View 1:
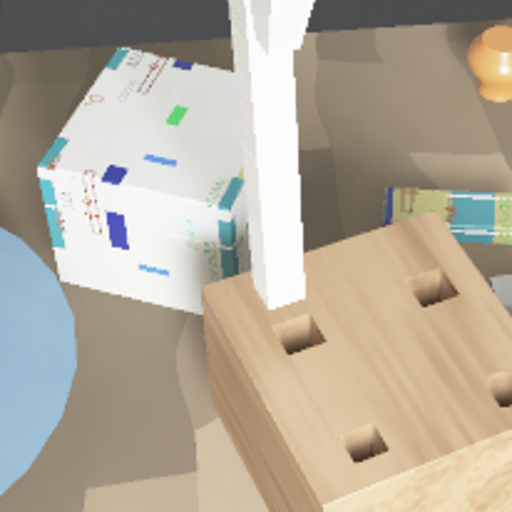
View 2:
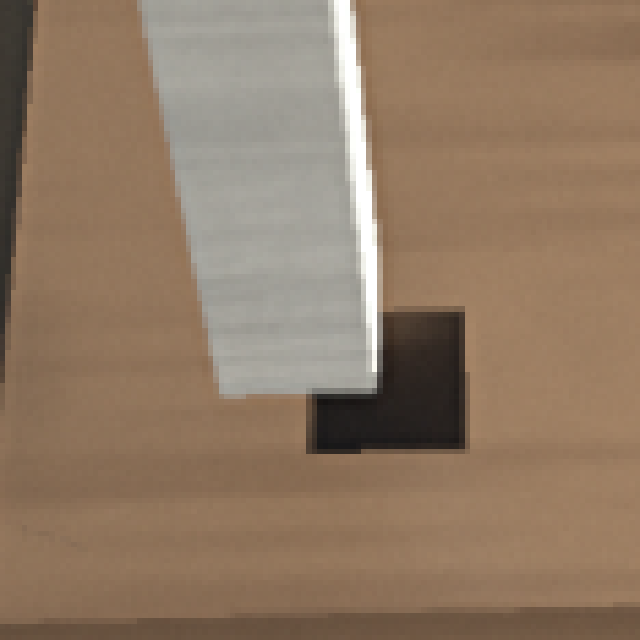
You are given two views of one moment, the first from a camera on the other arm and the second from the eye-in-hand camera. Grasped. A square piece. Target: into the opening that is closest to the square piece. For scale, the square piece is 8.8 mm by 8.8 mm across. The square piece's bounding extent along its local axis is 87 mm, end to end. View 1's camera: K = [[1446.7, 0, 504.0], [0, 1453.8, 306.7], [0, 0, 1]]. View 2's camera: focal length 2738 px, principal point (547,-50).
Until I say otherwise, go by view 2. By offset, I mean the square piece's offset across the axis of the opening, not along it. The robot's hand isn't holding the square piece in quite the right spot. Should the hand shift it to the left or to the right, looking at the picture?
It should shift it to the right.

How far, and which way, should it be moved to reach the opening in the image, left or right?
4.9 mm right

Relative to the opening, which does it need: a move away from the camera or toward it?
away

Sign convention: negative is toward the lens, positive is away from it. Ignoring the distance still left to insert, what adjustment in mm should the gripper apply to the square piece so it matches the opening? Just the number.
2.3

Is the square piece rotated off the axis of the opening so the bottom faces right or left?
right

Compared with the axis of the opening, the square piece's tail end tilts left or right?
left
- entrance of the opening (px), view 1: (299,334)
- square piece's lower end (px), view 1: (279,292)
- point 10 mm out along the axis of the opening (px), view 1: (298,305)
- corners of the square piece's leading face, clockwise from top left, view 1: (253,285), (289,273), (305,298), (268,311)
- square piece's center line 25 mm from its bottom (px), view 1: (273,210)
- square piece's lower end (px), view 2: (300,327)
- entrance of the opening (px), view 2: (386,380)
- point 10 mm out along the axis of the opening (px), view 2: (383,294)
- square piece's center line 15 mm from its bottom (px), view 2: (278,182)
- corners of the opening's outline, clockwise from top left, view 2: (306,312), (464,308), (468,449), (305,454)
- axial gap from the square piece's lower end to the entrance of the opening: 10.8 mm
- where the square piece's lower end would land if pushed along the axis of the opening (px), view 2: (307,419)
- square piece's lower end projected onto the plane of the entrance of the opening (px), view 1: (280,323)

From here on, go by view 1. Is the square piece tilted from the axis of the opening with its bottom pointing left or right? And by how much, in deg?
1 degree right

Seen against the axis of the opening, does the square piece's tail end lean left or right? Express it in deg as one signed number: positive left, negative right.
1
